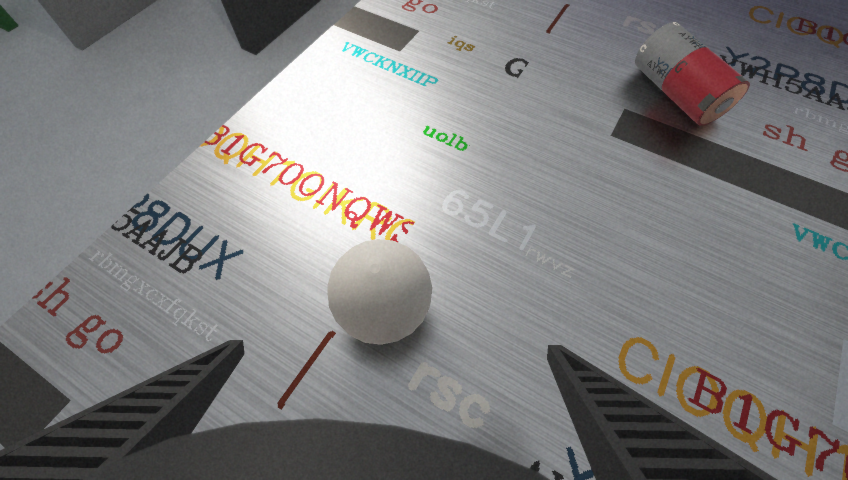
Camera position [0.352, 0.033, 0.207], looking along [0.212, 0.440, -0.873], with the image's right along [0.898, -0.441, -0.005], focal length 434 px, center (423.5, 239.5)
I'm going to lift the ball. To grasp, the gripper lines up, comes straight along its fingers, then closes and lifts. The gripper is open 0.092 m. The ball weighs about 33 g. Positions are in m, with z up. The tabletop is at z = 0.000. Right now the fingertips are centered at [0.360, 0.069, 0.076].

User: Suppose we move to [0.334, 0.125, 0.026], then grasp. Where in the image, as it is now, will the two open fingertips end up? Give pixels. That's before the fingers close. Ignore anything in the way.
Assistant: [196, 289] and [400, 292]

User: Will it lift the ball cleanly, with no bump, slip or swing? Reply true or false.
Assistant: false
